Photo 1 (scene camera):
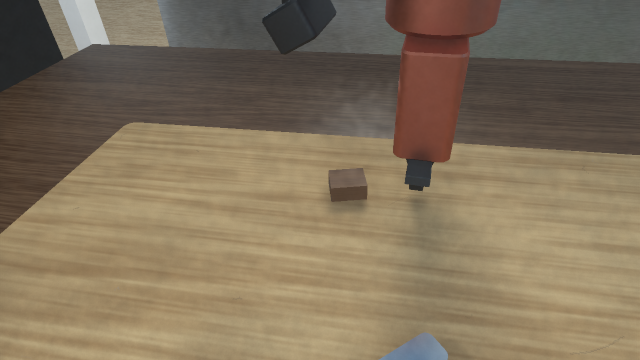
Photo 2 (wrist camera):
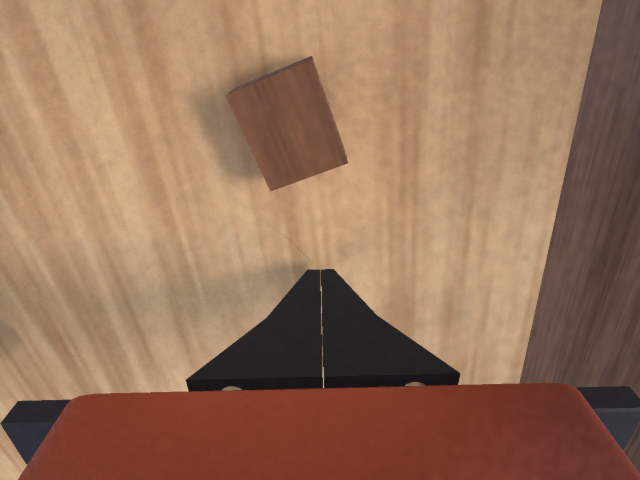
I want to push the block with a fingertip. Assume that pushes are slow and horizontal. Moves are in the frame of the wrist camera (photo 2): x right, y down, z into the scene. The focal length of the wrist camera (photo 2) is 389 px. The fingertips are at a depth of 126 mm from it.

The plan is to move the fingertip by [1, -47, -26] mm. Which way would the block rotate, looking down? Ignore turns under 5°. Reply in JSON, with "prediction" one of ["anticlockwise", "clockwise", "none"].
{"prediction": "anticlockwise"}
